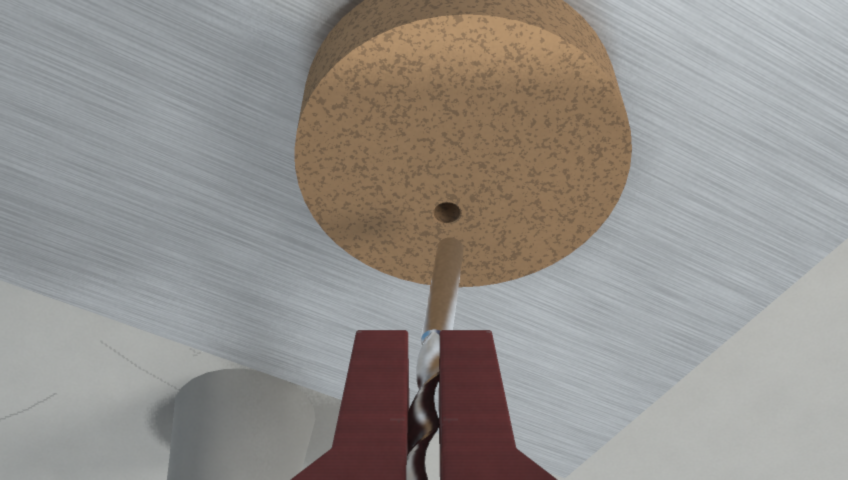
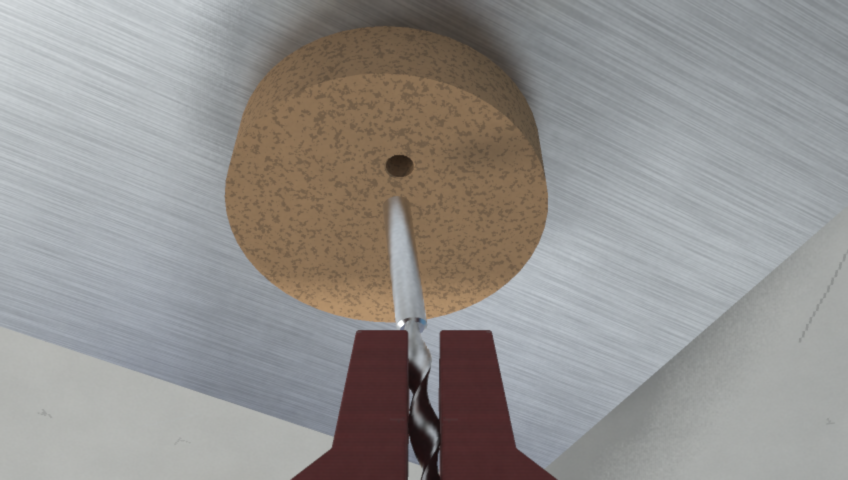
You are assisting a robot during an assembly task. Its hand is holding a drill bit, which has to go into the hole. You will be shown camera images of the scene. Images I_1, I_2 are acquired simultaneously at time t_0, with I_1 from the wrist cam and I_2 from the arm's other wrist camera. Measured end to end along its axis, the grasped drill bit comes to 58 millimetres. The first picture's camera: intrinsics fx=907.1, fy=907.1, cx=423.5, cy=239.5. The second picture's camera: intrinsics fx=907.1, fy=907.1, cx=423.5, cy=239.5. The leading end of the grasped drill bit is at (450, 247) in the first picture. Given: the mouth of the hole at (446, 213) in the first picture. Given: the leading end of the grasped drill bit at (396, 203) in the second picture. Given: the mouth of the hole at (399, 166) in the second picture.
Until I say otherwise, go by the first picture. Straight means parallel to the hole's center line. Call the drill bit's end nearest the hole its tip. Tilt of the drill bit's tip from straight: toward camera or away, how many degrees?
Away, 7°
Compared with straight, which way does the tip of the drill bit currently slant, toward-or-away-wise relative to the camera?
Away from the camera
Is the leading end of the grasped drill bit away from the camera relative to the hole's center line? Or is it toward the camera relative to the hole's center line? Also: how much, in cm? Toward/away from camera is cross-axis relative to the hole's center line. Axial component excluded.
0.0 cm
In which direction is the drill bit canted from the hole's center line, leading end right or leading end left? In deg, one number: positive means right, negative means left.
6
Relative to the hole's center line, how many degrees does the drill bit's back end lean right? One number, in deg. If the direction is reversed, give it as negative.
-6
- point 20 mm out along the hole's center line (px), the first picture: (449, 288)
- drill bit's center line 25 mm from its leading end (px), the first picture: (436, 338)
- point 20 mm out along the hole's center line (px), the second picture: (397, 241)
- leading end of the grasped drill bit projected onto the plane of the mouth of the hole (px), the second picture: (397, 168)
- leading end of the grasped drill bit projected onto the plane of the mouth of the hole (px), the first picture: (449, 211)
